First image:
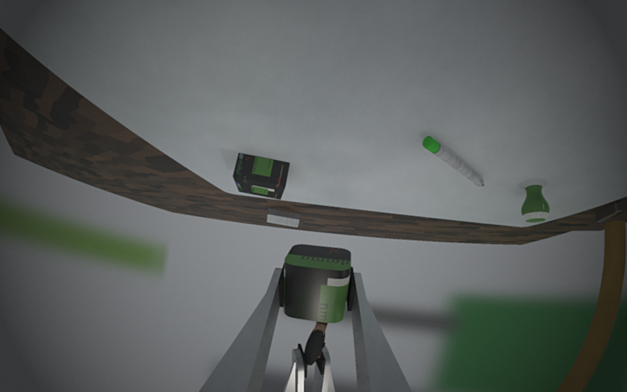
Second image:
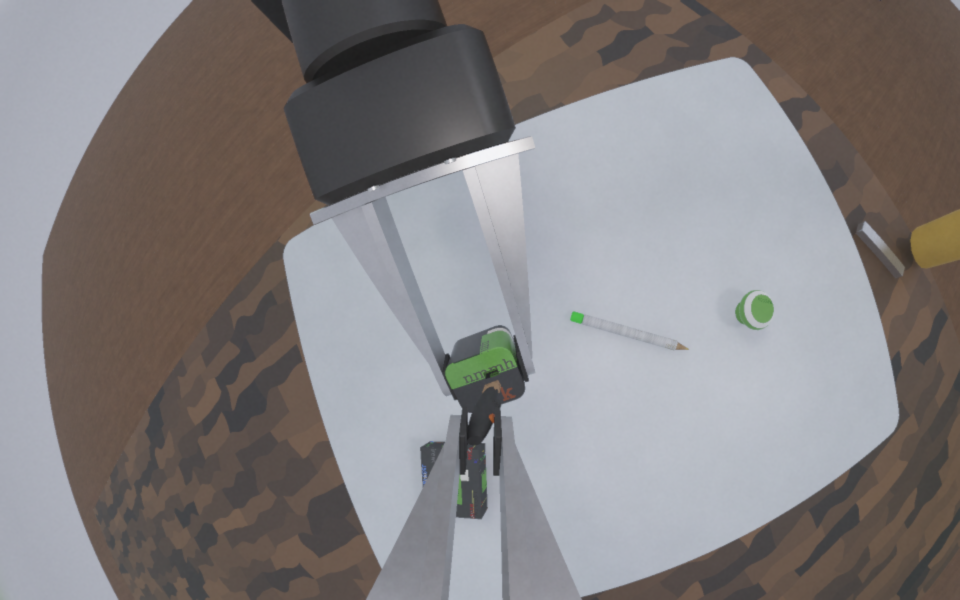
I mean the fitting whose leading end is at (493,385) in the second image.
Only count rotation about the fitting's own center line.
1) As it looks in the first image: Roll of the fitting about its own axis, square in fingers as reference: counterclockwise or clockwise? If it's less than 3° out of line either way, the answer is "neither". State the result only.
Clockwise
